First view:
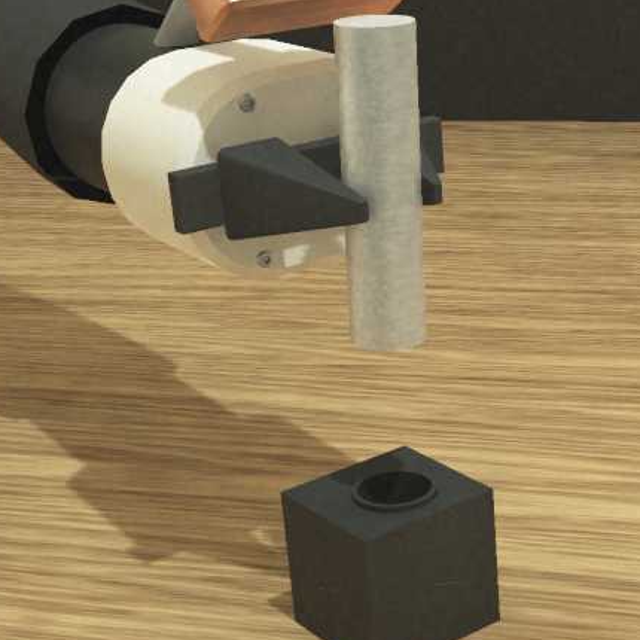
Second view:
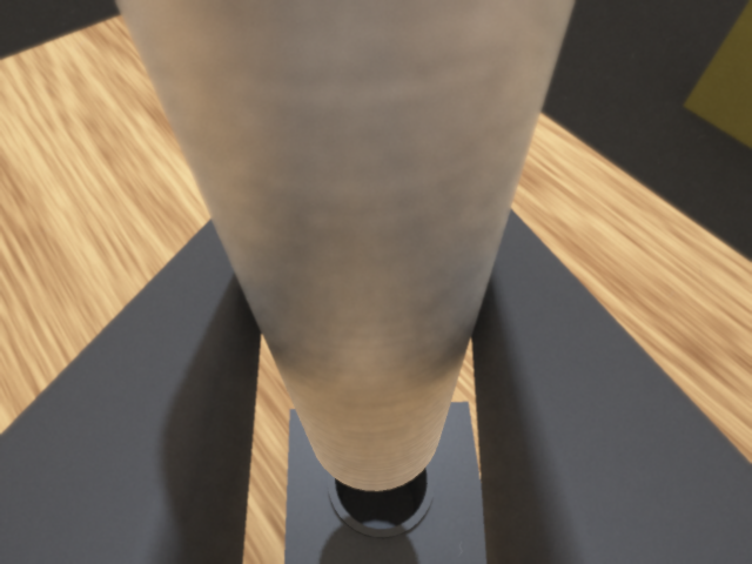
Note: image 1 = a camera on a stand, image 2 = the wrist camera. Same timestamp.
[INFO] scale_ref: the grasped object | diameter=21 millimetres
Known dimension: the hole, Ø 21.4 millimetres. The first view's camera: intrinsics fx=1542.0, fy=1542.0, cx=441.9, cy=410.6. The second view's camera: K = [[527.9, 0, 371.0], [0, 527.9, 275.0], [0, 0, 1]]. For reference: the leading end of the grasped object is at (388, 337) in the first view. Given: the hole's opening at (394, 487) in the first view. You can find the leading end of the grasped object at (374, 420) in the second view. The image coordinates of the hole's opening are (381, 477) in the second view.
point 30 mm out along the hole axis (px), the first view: (386, 390)
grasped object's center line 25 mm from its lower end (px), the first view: (384, 250)
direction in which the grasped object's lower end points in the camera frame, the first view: [0.03, 0.92, 0.39]
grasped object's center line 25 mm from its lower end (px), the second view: (370, 354)
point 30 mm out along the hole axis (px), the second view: (385, 443)
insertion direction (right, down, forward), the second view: [-0.01, 0.53, 0.85]
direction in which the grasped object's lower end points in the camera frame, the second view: [0.02, 0.54, 0.84]
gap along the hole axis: 45 mm
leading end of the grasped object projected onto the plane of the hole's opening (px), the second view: (371, 479)
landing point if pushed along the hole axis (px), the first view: (400, 484)
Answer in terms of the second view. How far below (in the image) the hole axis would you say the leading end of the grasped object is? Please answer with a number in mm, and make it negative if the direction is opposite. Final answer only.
0
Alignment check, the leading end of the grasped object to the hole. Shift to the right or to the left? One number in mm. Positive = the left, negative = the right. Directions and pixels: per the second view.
-2
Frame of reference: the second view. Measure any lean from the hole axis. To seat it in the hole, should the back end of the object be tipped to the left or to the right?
right
